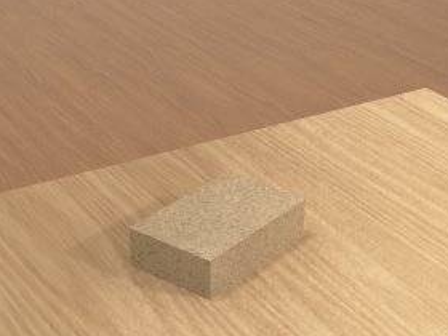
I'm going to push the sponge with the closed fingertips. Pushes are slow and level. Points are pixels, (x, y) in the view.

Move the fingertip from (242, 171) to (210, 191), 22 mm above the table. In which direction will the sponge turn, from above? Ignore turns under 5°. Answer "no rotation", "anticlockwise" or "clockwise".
anticlockwise
